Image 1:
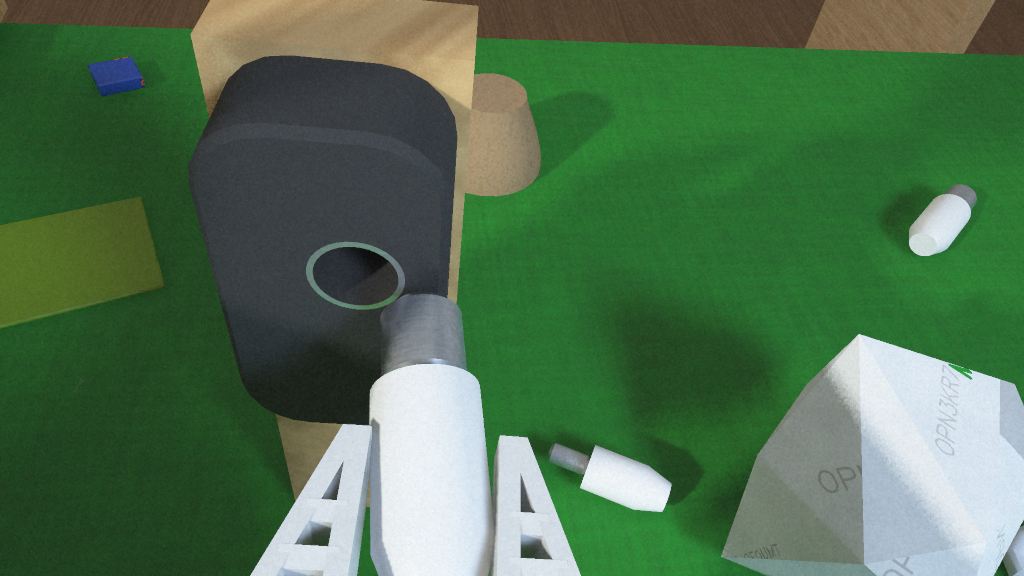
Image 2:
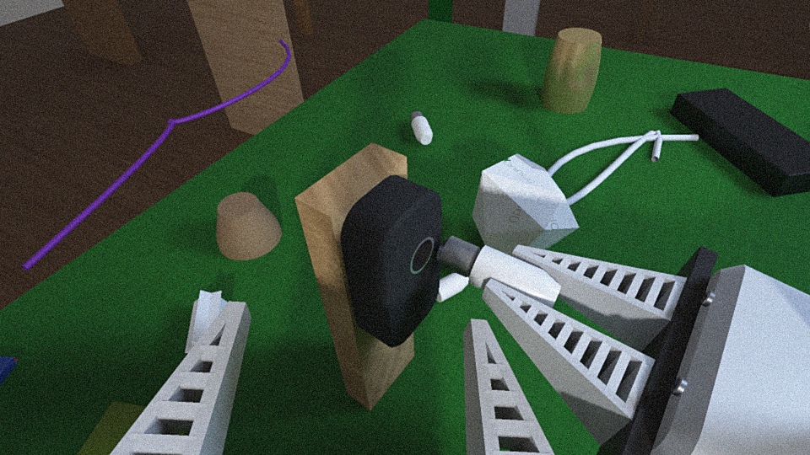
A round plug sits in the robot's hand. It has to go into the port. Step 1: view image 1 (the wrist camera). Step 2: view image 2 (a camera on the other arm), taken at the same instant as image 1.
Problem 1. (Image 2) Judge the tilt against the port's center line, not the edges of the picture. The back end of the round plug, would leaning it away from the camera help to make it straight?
No
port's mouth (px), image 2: [422, 255]
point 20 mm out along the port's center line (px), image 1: [333, 392]
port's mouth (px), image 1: [355, 277]
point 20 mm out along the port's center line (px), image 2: [472, 281]
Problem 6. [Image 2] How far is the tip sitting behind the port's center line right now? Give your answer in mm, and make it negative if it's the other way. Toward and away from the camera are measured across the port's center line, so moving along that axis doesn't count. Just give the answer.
8.7
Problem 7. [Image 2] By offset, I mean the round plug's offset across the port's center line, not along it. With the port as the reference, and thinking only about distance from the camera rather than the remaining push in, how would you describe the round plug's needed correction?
Closer to the camera
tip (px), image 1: [420, 308]
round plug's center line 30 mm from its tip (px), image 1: [431, 506]
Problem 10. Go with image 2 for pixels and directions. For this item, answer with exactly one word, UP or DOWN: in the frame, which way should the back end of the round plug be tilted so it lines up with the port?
DOWN
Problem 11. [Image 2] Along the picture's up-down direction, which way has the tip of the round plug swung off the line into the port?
Downward
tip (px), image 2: [441, 248]
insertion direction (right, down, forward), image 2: [-0.80, -0.40, 0.45]
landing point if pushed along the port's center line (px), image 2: [437, 246]
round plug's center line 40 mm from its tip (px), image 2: [548, 296]
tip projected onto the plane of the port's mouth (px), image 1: [421, 298]
